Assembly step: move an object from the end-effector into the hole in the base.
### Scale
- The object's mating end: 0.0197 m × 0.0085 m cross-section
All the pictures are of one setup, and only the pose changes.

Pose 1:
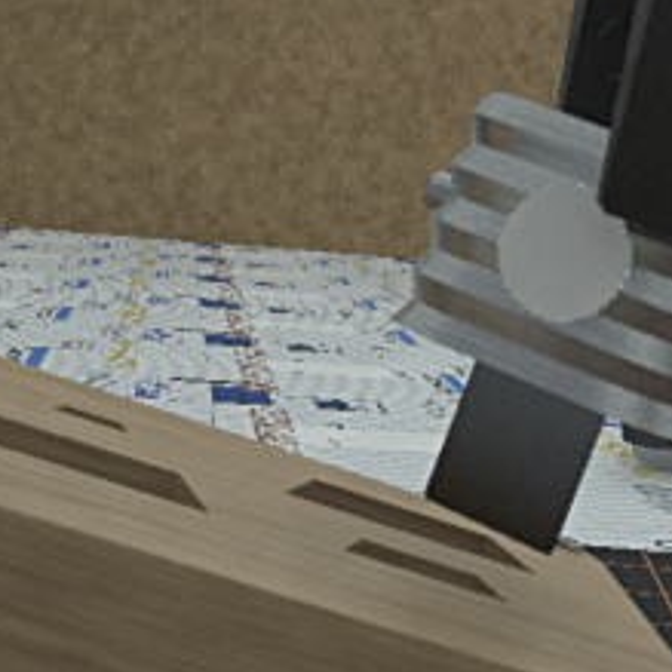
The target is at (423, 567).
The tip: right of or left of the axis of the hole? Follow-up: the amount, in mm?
right, 7.3 mm
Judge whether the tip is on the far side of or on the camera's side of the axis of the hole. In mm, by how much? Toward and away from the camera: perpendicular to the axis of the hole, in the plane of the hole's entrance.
far side, 1.8 mm
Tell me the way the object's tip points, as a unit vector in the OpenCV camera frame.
[-0.36, 0.93, 0.02]
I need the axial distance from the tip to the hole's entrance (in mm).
8.1 mm

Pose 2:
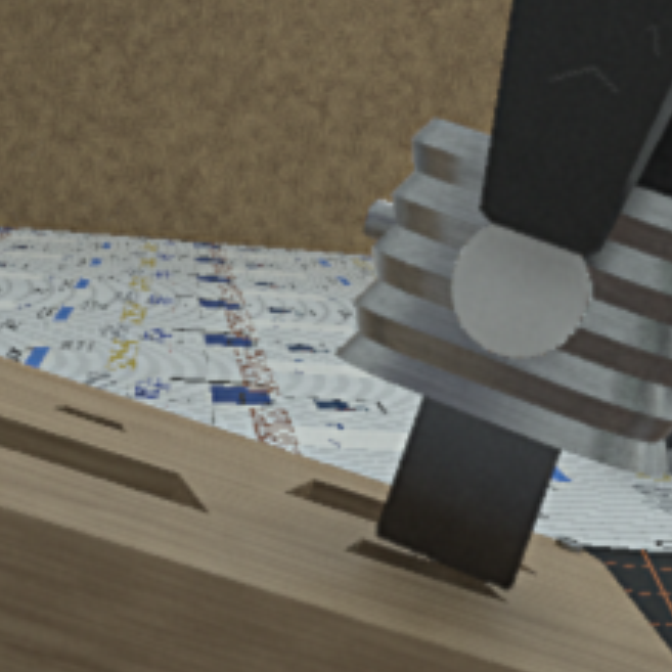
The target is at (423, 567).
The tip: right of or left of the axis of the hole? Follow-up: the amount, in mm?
right, 3.0 mm
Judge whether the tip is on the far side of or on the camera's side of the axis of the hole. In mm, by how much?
camera's side, 2.6 mm
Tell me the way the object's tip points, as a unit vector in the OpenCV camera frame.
[-0.34, 0.94, 0.02]
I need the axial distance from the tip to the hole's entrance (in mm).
2.5 mm

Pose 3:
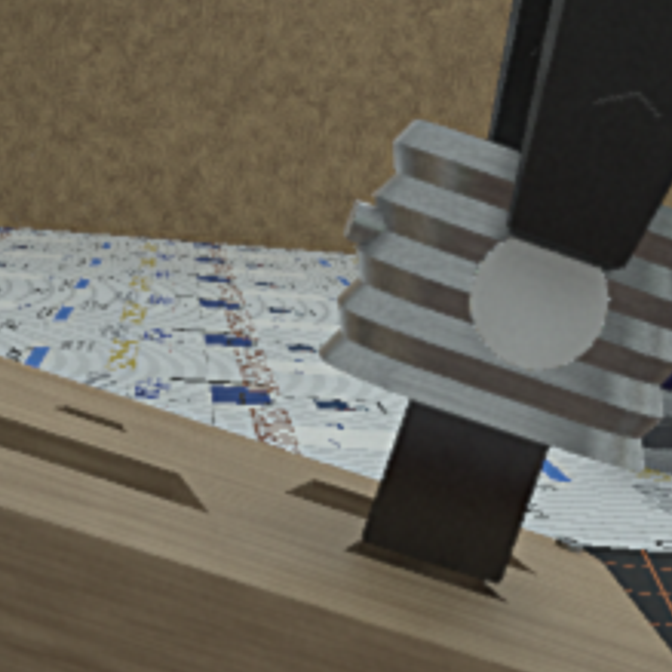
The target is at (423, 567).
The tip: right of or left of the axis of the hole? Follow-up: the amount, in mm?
0.0 mm
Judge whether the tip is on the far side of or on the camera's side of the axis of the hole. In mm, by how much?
0.0 mm
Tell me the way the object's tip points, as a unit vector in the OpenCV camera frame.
[-0.33, 0.94, 0.01]
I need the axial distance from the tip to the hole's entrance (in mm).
1.6 mm

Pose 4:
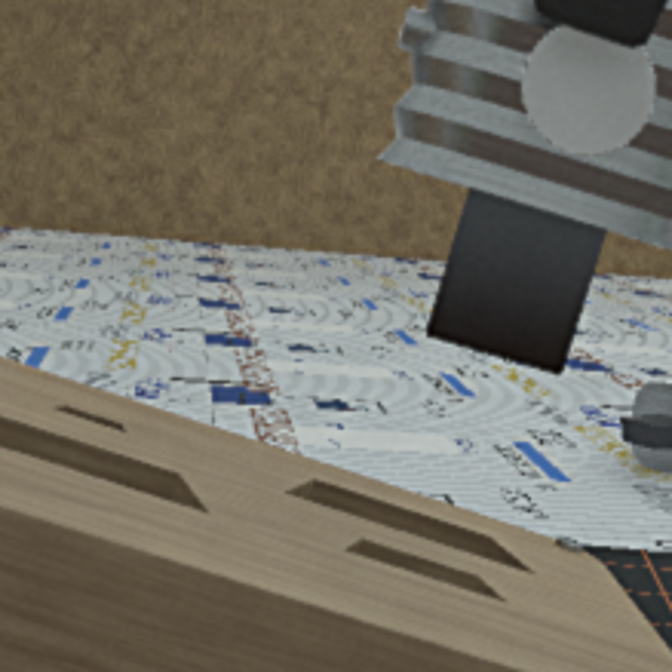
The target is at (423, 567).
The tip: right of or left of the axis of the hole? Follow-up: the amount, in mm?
left, 1.2 mm
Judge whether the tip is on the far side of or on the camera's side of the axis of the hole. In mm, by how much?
far side, 7.8 mm
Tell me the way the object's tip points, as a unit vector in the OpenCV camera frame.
[-0.29, 0.96, 0.01]
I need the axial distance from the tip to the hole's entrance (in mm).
29.2 mm

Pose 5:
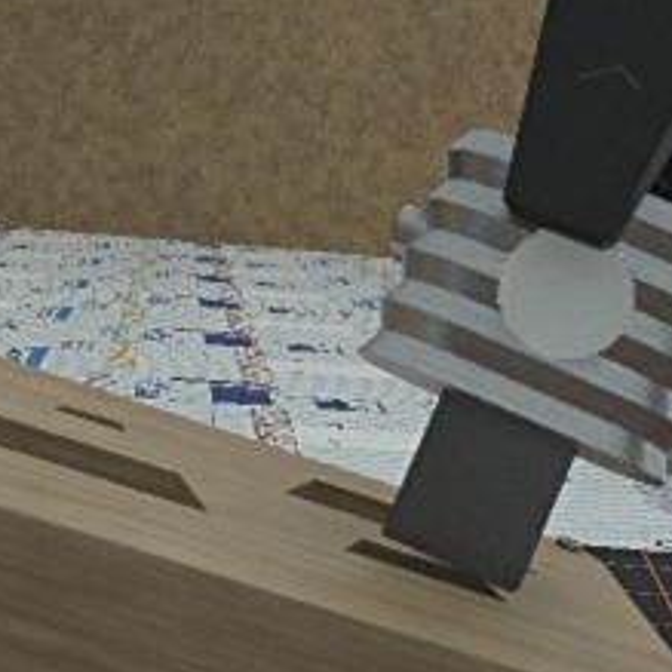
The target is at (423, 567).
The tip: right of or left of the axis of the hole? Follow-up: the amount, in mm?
right, 2.9 mm
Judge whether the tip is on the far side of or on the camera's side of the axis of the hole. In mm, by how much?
far side, 0.7 mm
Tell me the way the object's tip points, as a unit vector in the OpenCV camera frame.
[-0.40, 0.90, -0.16]
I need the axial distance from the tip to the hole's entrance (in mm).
1.3 mm

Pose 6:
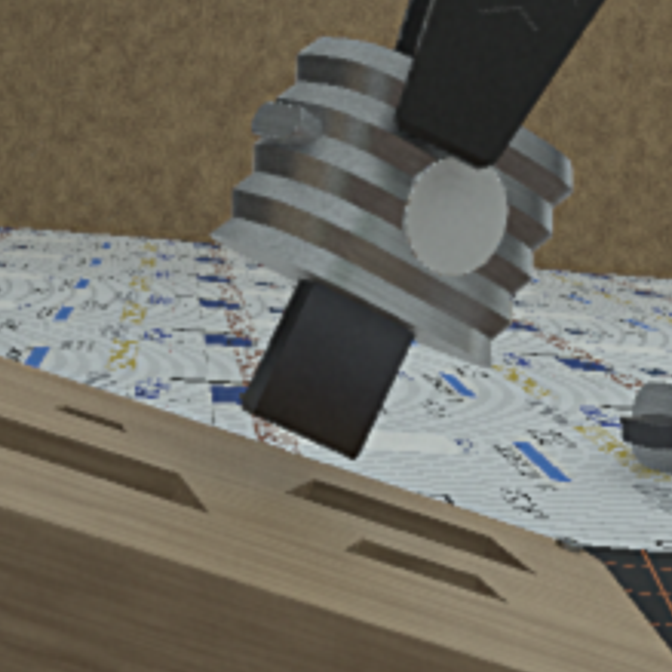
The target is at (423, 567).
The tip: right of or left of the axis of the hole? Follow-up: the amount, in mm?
left, 23.6 mm
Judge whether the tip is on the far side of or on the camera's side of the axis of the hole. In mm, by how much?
far side, 24.0 mm
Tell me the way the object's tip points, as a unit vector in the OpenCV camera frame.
[-0.41, 0.90, -0.14]
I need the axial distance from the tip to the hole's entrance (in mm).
7.4 mm

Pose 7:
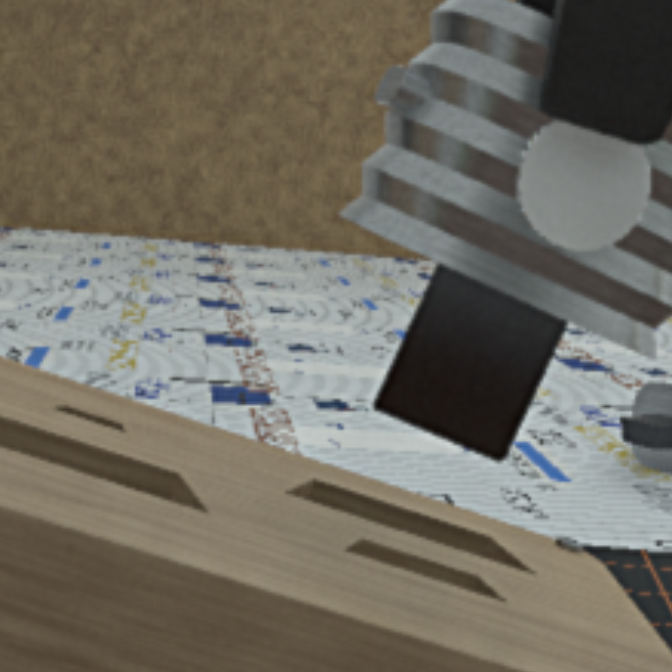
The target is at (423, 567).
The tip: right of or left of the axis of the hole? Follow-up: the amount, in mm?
left, 5.2 mm
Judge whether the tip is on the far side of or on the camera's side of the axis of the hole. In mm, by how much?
camera's side, 0.7 mm
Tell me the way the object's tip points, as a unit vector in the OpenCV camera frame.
[-0.42, 0.91, -0.01]
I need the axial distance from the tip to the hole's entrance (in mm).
17.6 mm
